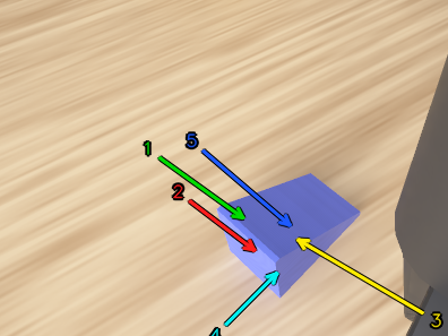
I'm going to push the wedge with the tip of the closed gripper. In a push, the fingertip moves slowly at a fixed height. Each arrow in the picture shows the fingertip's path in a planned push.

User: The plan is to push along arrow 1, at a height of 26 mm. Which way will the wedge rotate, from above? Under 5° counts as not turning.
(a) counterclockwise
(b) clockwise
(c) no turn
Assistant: a
